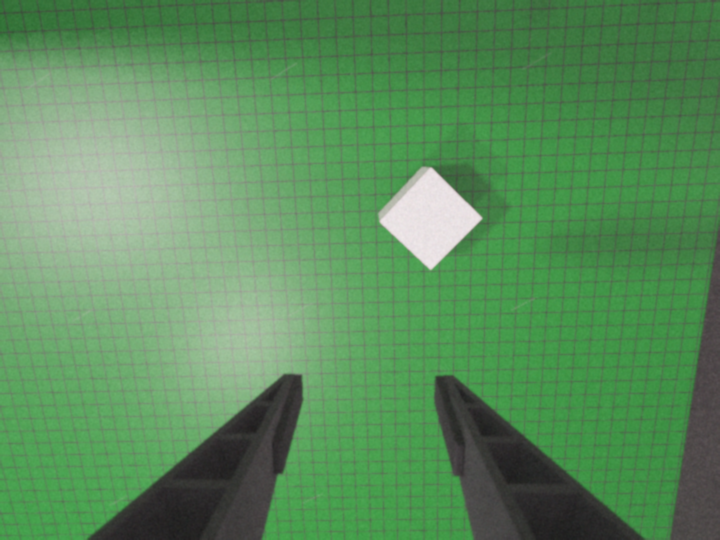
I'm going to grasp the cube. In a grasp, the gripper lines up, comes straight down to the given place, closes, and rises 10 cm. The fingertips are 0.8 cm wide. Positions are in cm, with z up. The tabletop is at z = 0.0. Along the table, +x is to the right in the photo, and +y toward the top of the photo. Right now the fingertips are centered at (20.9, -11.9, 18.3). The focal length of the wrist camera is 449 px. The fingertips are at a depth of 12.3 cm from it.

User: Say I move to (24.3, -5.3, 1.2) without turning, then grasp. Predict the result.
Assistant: The fingers miss it, and close on air.
